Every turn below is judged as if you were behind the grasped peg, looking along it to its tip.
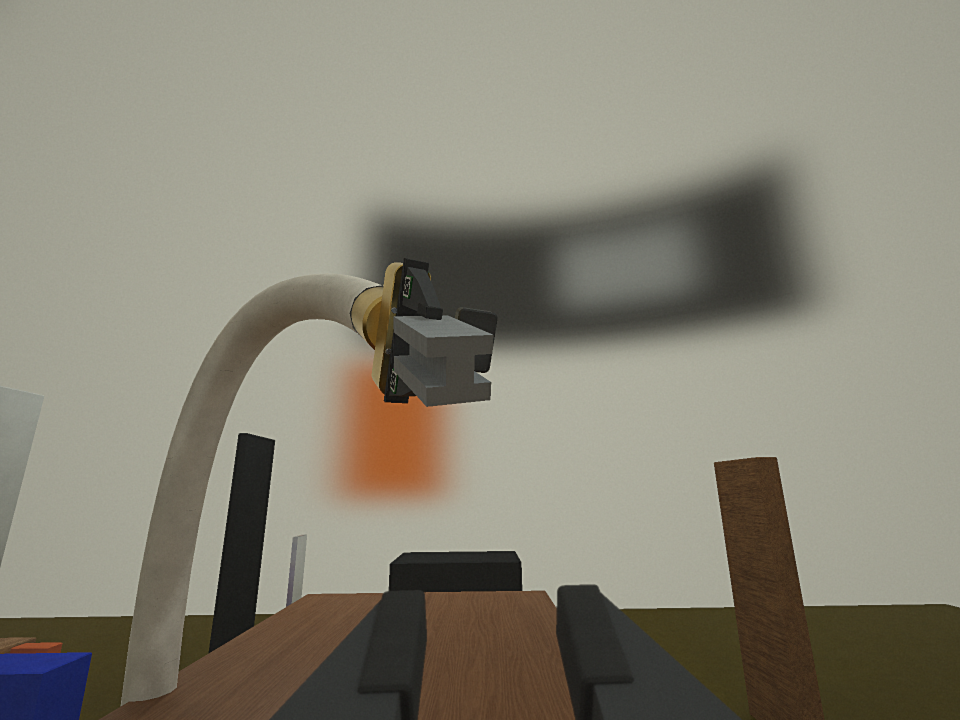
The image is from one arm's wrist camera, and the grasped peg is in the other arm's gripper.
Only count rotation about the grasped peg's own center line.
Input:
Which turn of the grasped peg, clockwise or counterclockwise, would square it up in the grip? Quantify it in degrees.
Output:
counterclockwise, 8.6°
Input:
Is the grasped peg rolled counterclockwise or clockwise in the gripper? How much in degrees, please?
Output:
clockwise, 8.6°
